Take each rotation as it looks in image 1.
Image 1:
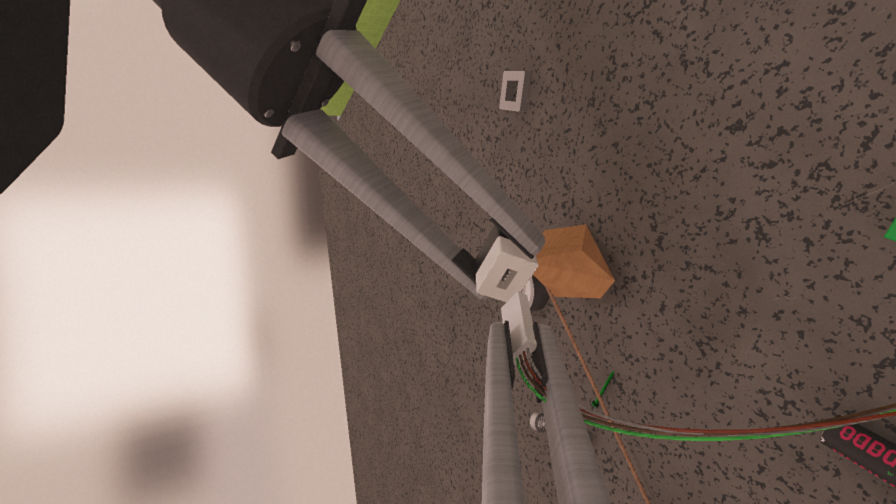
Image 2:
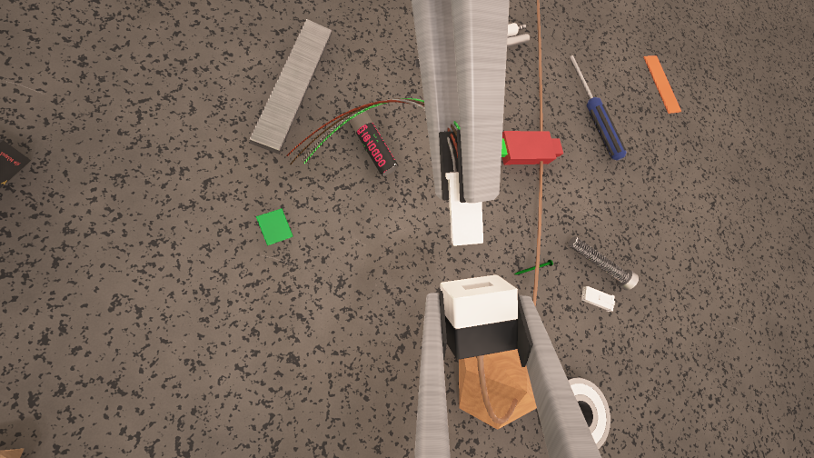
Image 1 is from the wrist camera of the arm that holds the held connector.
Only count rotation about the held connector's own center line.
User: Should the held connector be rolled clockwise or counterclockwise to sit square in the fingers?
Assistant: counterclockwise
